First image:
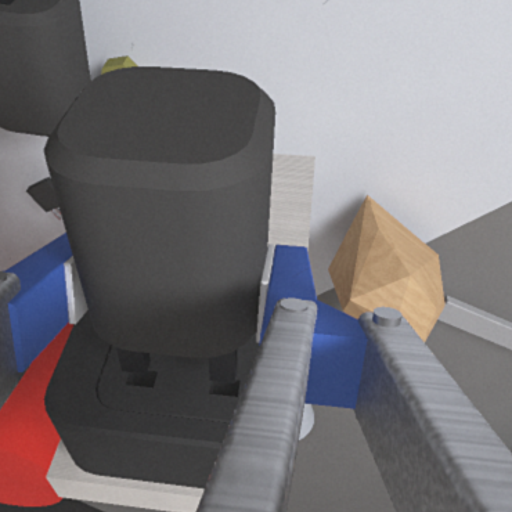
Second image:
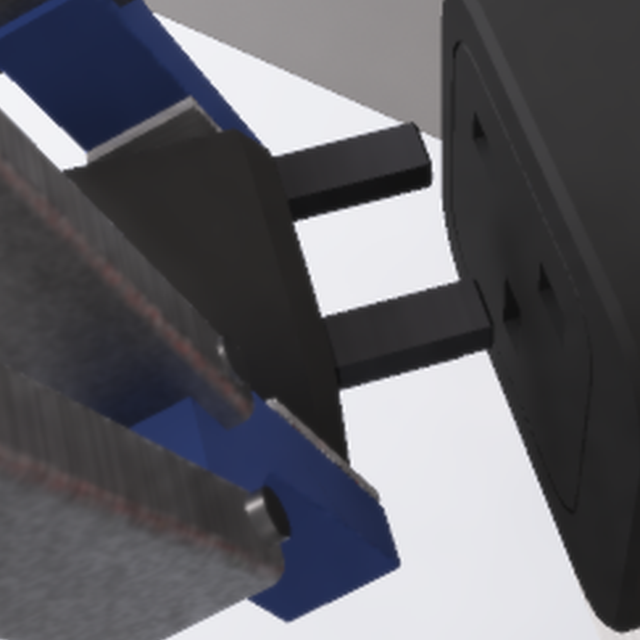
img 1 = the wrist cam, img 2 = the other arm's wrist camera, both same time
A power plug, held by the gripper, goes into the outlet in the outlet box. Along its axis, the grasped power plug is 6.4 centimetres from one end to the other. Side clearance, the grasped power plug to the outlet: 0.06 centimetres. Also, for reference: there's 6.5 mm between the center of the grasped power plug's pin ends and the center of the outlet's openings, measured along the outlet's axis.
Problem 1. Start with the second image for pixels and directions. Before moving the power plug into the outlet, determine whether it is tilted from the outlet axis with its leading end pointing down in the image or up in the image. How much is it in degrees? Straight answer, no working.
0°

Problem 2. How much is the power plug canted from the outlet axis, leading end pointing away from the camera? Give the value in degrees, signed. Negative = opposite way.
-2

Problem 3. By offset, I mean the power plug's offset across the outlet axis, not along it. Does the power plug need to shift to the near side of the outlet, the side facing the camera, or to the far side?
far

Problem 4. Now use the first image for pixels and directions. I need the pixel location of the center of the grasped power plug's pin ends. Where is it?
(187, 342)

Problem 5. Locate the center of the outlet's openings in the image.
(190, 353)

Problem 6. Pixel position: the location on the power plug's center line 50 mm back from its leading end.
(170, 176)

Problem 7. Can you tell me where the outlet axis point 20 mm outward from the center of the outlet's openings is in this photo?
(183, 304)

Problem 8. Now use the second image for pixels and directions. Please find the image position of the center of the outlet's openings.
(513, 276)

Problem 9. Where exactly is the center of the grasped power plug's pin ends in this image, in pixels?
(457, 283)

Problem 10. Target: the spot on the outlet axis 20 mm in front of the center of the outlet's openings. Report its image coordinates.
(339, 321)

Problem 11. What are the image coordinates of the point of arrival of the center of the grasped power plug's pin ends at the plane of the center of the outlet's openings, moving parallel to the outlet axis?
(514, 268)

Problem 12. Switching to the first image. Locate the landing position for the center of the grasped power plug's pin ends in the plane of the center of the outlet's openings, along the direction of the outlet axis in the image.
(189, 357)
